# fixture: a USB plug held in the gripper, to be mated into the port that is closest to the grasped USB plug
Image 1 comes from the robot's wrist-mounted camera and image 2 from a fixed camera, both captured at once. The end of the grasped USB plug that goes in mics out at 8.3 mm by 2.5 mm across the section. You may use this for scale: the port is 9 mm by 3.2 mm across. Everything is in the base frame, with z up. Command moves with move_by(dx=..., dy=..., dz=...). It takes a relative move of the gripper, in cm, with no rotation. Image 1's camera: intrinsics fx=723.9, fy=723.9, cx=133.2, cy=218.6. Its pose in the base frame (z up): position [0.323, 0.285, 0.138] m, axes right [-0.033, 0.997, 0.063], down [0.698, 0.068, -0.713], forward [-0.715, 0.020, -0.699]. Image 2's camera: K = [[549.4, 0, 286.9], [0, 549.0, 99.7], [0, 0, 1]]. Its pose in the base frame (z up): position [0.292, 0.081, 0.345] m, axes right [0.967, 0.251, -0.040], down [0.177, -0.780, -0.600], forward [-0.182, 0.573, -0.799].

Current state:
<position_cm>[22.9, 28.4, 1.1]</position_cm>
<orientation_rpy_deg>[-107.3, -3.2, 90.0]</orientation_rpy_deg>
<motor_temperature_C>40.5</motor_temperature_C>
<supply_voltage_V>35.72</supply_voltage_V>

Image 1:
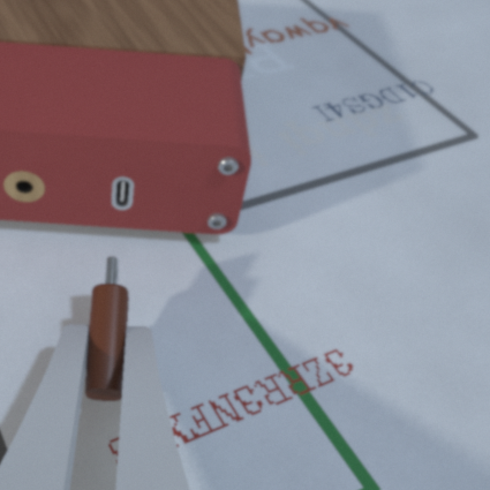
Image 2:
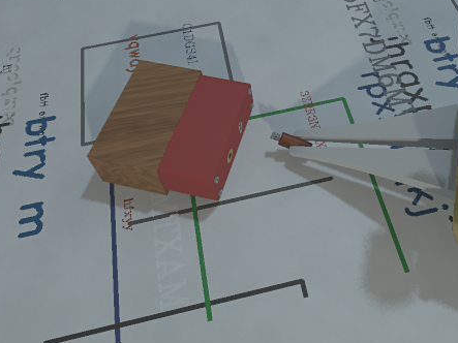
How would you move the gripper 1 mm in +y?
move_by(dx=0.0, dy=0.1, dz=0.0)
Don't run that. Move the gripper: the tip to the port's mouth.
move_by(dx=-2.4, dy=0.1, dz=0.0)
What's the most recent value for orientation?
[-107.3, -3.2, 90.0]
